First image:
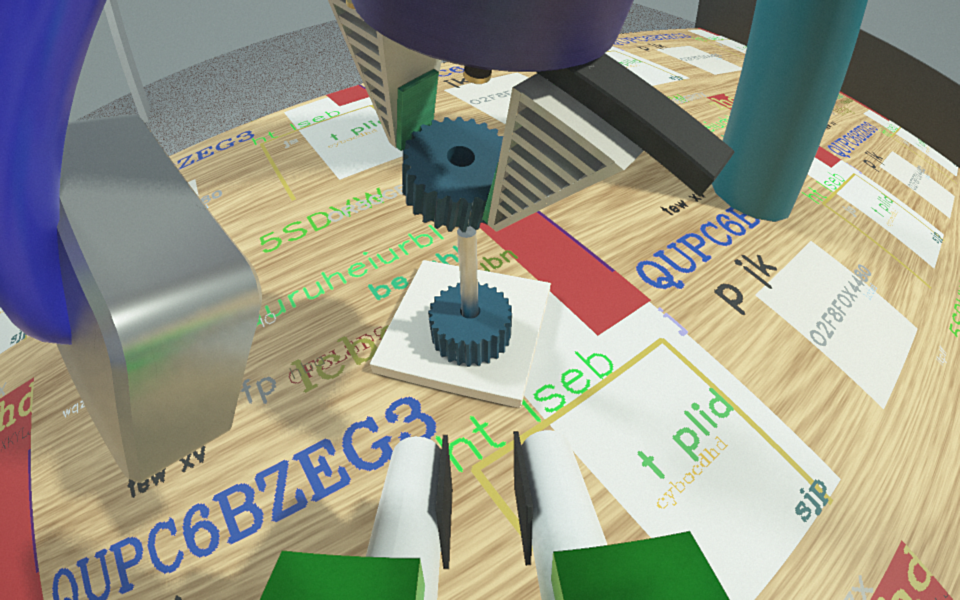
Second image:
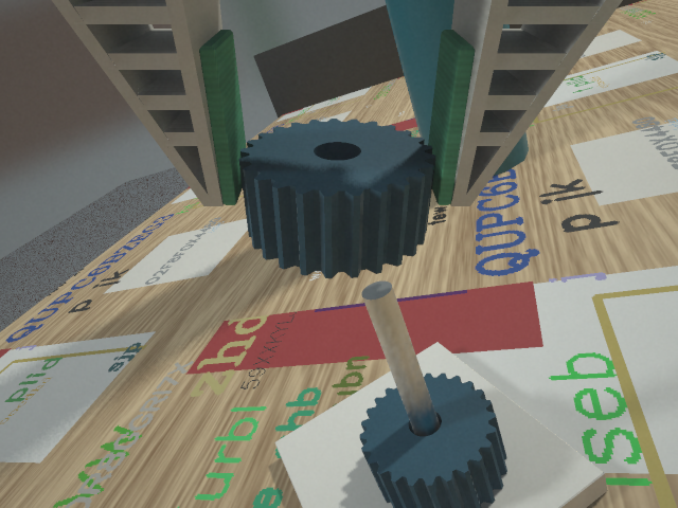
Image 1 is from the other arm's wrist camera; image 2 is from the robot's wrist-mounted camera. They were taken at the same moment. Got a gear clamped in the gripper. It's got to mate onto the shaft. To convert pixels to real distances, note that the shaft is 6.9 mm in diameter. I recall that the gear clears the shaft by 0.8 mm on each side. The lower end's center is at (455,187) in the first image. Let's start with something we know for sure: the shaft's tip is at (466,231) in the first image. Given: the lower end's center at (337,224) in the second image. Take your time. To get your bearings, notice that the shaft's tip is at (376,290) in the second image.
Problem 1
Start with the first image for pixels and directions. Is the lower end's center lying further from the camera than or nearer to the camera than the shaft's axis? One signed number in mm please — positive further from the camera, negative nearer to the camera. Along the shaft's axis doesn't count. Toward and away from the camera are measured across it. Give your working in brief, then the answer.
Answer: The first image: lower end at (455,187), shaft at (466,231)
The second image: lower end at (337,224), shaft at (376,290)
Let g be the gap along the axis, d the offset away from the first image's camera, and s the offset to the right in the first image
s ≈ -3.0 mm
In the first image it looks 14.6 mm out along the axis: 0.78 g + 0.63 d + 0.01 s = 14.6
In the second image it looks -2.9 mm across the axis (right is positive): -0.61 d + 0.8 s = -2.9
Solving: g = 18.1 mm, d = 0.8 mm
So: 0.8
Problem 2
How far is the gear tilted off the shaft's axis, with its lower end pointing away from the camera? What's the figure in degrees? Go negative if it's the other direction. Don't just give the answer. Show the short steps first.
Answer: Lower end at (455,187)
10 mm back along its center line: (458,168)
If it were straight, that would be at (454,161)
The difference has a component of 5.2 px nearer to the camera
At about 1.6 px/mm, that's 5.2 / 1.6 = 3.2 mm
Its top leans asin(3.2 / 10) = 19° that way, so its lower end points further from the camera
So: 19
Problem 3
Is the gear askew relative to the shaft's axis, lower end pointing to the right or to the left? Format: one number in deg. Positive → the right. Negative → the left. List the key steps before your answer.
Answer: Lower end at (455,187)
10 mm back along its center line: (458,168)
If it were straight, that would be at (454,161)
The difference has a component of 4.6 px to the right
At about 3.22 px/mm, that's 4.6 / 3.22 = 1.4 mm
Its top leans asin(1.4 / 10) = 8° that way, so its lower end points to the left
So: -8
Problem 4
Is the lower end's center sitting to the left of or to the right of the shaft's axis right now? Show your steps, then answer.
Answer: Lower end at (455,187), shaft at (466,231)
Gap along the axis ≈ 18.1 mm
Pushed straight on, it lands at (457,230)
Its miss has a component of 8.6 px to the left
Scale that way ≈ 2.86 px/mm
Offset = 8.6 / 2.86 = 3.0 mm
So: left
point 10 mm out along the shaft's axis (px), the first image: (465,208)
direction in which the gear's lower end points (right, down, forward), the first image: [-0.15, 0.41, 0.90]
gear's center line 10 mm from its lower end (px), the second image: (337,178)
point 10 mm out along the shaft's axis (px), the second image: (362,251)
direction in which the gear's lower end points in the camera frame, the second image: [0.00, 0.82, 0.57]
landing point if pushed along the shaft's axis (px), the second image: (364,297)
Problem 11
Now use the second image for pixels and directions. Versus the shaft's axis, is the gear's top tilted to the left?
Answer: no
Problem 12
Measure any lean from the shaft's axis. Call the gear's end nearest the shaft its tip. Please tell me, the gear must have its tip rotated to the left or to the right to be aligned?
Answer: To the right.
